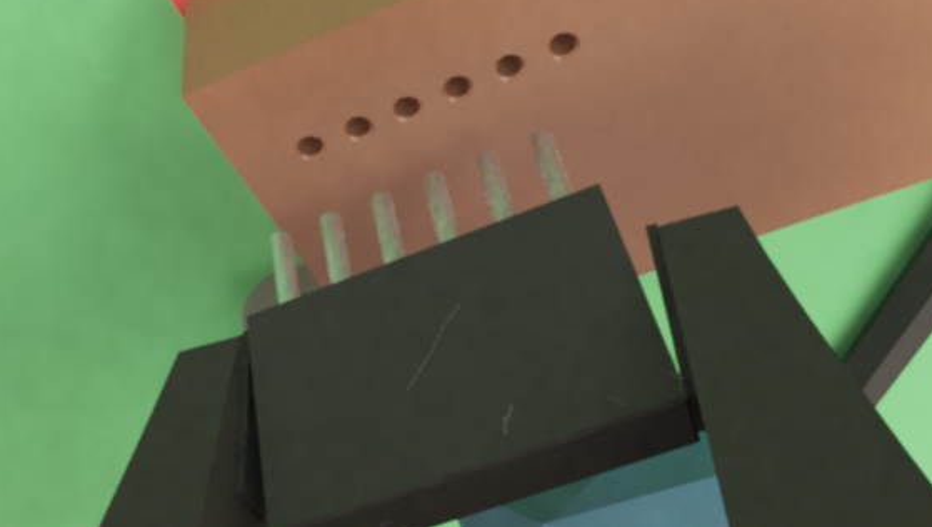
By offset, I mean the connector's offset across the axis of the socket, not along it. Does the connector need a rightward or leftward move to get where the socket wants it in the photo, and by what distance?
Rightward, 3.6 mm
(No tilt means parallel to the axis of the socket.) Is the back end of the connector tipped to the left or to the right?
right
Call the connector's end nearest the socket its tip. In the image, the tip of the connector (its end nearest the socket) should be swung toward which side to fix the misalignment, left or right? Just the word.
right
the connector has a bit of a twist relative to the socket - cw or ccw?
cw
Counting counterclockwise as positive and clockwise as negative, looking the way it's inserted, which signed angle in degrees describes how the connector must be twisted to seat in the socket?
3.1°
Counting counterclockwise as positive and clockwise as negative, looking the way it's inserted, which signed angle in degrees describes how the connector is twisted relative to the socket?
-3.1°
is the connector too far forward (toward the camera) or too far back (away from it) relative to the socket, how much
too far back, 3.3 mm
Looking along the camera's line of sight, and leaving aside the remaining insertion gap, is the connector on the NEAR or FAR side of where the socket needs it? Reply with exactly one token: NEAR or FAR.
FAR
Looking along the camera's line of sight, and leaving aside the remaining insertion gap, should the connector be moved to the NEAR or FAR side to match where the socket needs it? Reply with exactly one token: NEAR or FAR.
NEAR
